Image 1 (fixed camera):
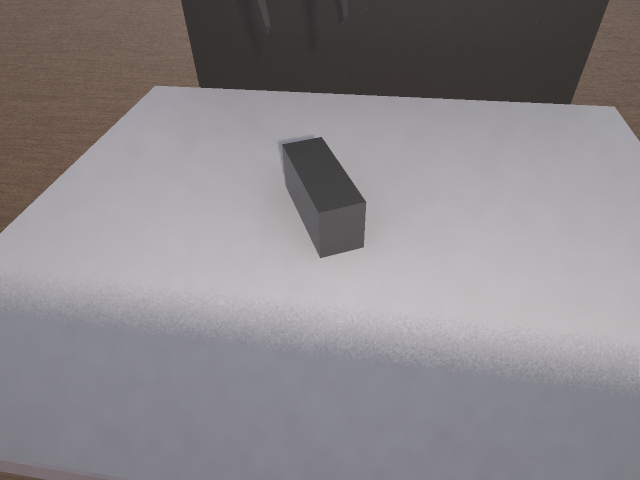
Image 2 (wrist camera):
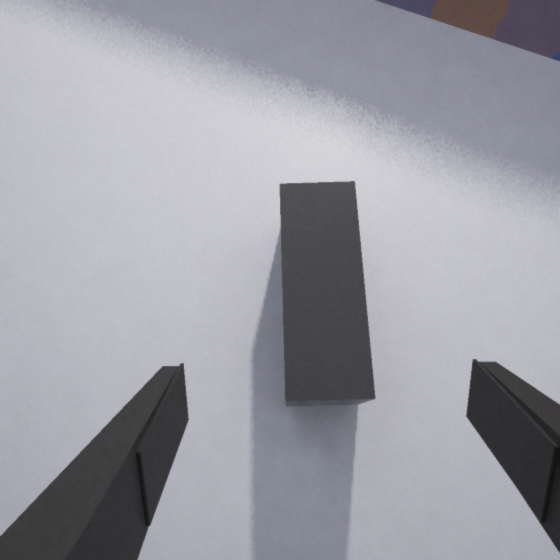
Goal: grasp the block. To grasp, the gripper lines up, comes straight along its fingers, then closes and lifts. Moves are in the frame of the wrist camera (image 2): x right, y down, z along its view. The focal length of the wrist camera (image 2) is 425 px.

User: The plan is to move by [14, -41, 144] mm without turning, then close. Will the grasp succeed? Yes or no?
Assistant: Yes

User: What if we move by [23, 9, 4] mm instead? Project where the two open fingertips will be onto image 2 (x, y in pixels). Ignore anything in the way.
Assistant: [276, 421] and [550, 417]

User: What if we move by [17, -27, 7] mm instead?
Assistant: [254, 287] and [520, 283]

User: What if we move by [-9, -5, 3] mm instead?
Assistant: [155, 371] and [430, 367]

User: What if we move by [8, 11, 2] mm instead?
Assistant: [219, 430] and [497, 427]

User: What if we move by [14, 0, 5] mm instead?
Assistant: [244, 386] and [515, 382]

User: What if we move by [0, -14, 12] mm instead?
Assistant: [195, 332] and [450, 328]
